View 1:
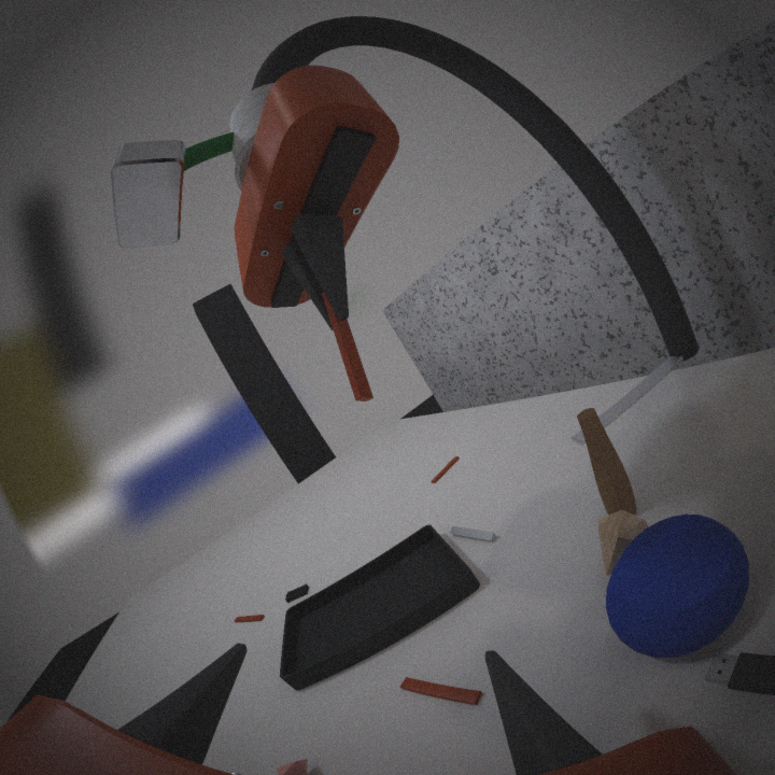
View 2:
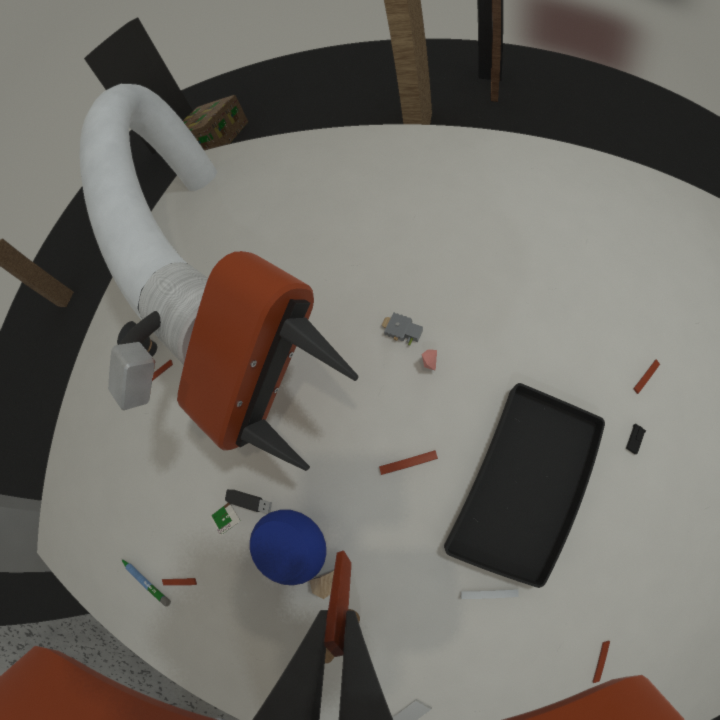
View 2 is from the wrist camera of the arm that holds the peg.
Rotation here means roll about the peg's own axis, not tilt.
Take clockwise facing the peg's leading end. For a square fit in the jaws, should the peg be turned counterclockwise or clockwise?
Counterclockwise
